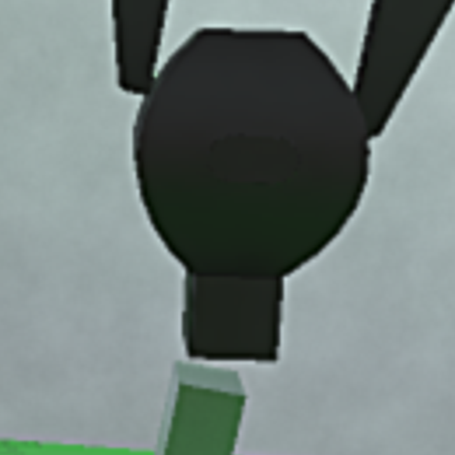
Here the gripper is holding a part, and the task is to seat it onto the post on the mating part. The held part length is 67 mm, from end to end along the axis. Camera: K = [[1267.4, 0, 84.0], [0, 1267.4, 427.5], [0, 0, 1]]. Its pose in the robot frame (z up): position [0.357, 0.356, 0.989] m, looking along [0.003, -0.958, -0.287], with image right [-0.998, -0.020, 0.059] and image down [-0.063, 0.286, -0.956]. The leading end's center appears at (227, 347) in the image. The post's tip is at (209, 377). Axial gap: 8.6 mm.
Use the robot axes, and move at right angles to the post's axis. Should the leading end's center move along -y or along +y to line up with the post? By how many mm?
Hard to tell from this view: somewhere between 13.0 mm -y and 1.0 mm +y. A closer look or another angle would help.
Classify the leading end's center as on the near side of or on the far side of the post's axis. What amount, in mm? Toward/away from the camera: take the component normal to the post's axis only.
Hard to tell from this view: somewhere between 16.0 mm to the near side and 1.0 mm to the near side. A closer look or another angle would help.
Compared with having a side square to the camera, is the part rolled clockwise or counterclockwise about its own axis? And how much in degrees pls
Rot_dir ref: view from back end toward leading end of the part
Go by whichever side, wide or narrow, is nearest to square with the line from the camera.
6° counterclockwise
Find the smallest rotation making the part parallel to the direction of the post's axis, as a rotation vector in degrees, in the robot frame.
[0, -9, 0]
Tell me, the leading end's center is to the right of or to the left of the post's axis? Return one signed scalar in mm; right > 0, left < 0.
2.6
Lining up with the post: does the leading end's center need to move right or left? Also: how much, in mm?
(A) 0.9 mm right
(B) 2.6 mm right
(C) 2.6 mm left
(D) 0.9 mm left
C
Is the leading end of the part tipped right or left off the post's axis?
Right
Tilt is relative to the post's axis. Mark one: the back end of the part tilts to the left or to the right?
left
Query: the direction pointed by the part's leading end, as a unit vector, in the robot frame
[-0.03, 0.00, -1.00]
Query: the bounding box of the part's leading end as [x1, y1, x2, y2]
[181, 332, 278, 362]
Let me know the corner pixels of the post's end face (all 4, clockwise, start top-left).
(174, 359), (236, 371), (246, 395), (179, 383)
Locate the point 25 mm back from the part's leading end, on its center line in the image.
(235, 233)
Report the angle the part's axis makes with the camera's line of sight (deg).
77
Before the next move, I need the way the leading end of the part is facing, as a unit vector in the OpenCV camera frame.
[-0.03, 0.96, 0.28]
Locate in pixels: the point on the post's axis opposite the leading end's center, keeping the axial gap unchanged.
(217, 340)
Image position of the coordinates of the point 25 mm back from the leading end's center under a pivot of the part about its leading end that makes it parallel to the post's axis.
(252, 235)
